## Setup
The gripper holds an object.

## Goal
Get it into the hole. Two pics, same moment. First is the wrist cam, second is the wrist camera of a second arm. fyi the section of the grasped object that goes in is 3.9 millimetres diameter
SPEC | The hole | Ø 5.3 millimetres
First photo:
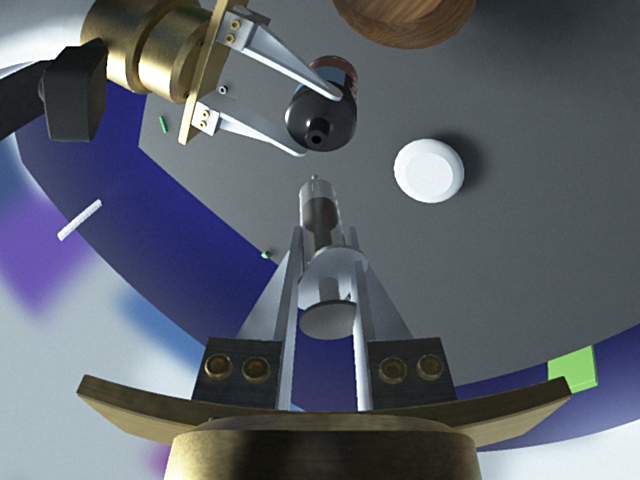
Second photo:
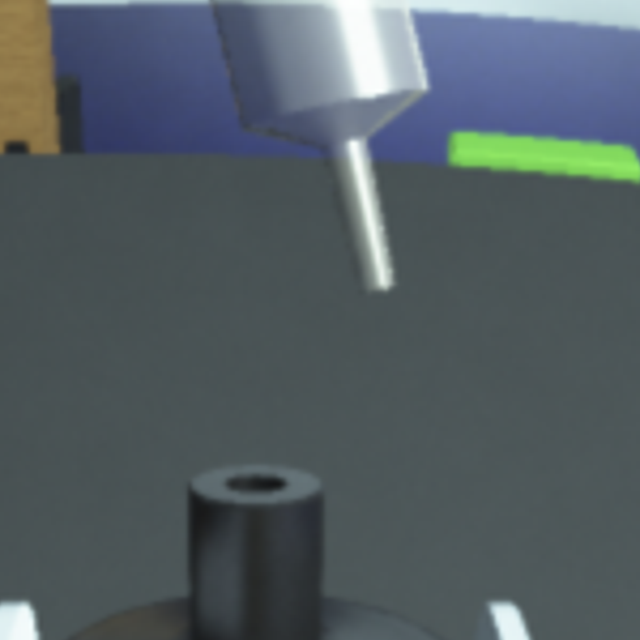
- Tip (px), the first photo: (315, 177)
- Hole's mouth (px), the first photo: (316, 139)
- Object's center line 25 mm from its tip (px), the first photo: (318, 206)
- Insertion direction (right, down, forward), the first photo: [0.11, -0.77, 0.62]
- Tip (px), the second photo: (376, 288)
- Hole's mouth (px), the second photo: (256, 483)
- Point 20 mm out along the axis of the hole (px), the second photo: (256, 243)
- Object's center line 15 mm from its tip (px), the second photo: (337, 118)
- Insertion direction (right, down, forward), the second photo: [0.00, 0.91, 0.41]
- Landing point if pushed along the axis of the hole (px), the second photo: (371, 461)
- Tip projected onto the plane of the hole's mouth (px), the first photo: (318, 159)
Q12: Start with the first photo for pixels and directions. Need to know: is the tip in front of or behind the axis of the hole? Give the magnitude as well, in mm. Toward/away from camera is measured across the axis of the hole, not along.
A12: 11.8 mm behind
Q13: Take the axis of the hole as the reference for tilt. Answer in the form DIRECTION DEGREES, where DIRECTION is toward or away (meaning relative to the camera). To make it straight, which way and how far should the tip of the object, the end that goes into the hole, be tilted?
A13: toward 11
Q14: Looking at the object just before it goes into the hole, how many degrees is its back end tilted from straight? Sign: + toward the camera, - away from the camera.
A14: +11°
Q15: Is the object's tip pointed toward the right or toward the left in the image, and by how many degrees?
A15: Toward the left, 9°
